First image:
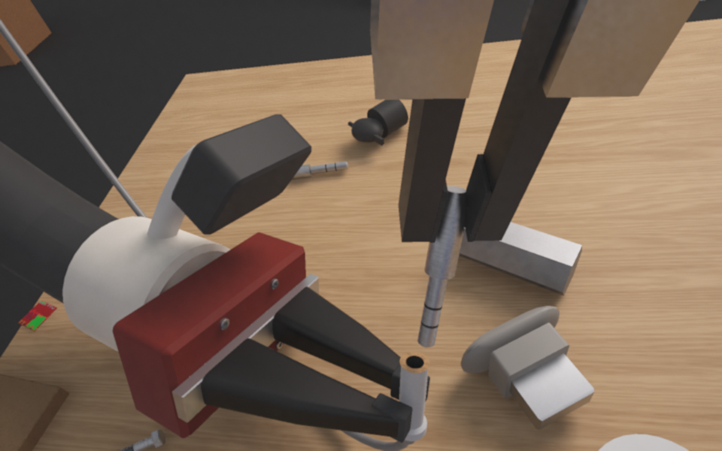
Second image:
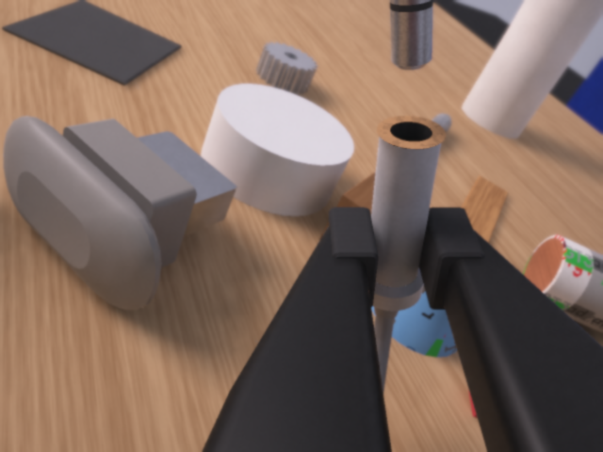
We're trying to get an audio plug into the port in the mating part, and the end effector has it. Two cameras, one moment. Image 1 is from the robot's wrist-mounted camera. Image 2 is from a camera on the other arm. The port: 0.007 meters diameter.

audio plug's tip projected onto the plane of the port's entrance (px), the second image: (404, 121)
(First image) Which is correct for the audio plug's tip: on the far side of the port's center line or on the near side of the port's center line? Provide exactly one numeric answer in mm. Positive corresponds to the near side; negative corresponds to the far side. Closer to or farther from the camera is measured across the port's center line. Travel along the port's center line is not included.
1
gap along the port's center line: 10 mm
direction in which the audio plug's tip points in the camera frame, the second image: [0.12, 0.81, 0.58]
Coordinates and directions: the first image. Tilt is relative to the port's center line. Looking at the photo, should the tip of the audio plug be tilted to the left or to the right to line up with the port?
To the right.
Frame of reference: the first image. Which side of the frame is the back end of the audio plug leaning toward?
Right
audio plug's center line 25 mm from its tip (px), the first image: (437, 284)
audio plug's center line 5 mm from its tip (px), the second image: (411, 33)
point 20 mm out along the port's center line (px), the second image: (428, 6)
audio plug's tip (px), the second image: (411, 65)
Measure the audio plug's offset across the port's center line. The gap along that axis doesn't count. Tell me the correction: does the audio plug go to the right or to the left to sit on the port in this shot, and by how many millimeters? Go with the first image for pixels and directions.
To the left, 3 millimeters
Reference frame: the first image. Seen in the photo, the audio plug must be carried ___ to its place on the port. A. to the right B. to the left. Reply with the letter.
B
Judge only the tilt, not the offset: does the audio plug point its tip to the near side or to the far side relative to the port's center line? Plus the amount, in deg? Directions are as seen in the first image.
5° to the near side
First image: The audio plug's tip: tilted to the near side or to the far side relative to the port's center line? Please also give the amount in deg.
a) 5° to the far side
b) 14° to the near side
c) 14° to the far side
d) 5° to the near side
d
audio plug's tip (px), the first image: (425, 343)
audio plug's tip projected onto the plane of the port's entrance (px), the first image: (424, 364)
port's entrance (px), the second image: (411, 131)
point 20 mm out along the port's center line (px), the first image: (417, 320)
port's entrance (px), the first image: (414, 362)
